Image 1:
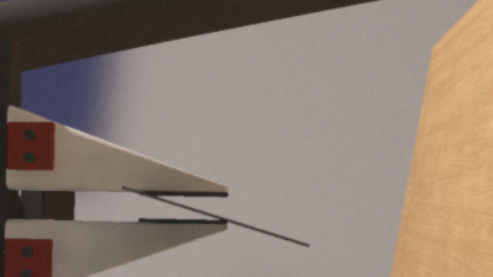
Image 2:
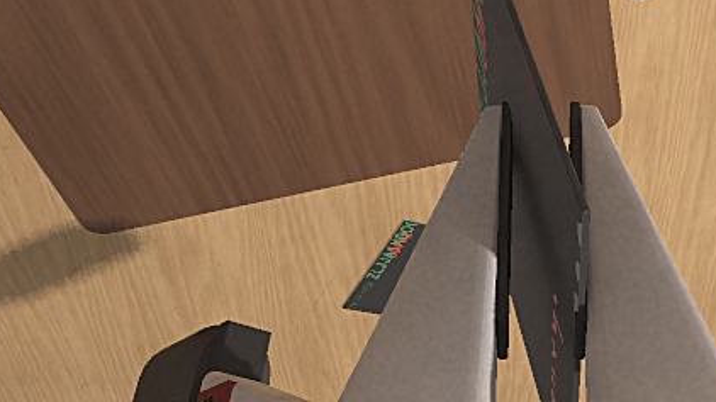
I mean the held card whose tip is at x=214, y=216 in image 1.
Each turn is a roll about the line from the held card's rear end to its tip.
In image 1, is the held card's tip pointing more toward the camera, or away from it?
toward

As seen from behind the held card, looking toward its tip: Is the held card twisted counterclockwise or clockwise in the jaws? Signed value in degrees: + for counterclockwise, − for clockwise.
+16

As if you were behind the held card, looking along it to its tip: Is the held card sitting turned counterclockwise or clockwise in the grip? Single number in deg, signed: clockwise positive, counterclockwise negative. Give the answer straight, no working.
-16

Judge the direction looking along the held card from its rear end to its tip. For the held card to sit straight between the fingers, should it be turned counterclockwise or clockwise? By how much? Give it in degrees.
clockwise, 16 deg

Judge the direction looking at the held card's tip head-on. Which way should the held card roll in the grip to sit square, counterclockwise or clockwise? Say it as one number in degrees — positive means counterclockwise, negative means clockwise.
+16
